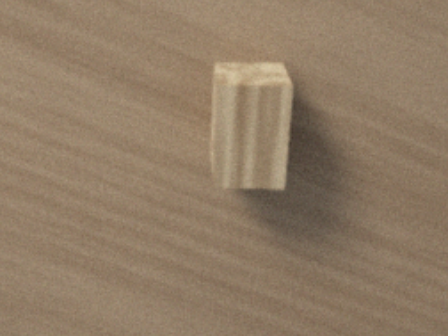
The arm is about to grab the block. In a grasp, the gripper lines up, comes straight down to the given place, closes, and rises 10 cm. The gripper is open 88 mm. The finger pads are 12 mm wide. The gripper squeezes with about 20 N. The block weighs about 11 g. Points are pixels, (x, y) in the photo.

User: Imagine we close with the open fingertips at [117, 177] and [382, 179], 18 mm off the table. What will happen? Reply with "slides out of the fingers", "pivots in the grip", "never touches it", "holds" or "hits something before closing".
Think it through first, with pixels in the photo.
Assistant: Way in: clear.
The fingers overlap it by 5 mm from their tips.
Width at the pads: 22 mm
Once gripped, the pads press on it head-on.
Weight: about 11 g
Center of mass: [248, 124], 16 mm horizontally from the middle of where it's gripped
The pads can hold that.
Answer: holds
